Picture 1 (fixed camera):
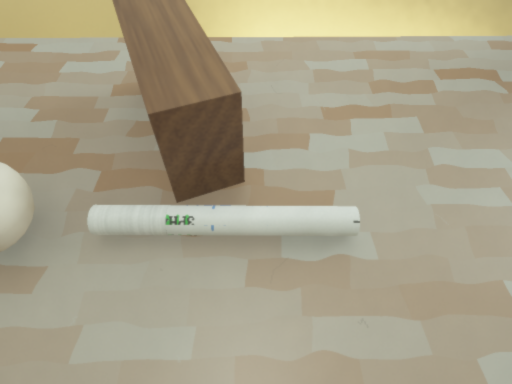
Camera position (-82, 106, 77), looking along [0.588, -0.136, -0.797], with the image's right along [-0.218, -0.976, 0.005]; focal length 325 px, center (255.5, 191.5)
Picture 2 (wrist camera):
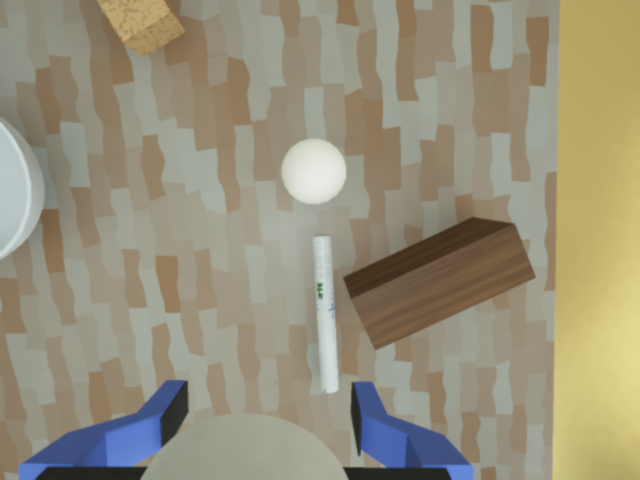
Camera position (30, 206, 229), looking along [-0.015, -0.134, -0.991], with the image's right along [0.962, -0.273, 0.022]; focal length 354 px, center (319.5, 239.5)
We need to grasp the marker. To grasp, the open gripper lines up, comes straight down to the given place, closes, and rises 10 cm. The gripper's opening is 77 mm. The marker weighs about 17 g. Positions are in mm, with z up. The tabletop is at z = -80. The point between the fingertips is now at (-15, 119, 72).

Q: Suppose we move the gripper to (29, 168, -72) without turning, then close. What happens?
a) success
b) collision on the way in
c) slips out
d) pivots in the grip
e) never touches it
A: a

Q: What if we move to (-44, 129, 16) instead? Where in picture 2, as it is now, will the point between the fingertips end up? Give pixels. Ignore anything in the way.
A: (231, 344)

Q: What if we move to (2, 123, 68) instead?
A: (302, 375)

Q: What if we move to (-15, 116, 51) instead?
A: (276, 379)

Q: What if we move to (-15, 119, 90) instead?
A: (265, 420)

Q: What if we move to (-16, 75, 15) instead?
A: (300, 407)

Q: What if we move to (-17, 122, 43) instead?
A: (272, 362)

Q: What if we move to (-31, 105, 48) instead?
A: (254, 401)

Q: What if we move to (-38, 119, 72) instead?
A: (224, 409)
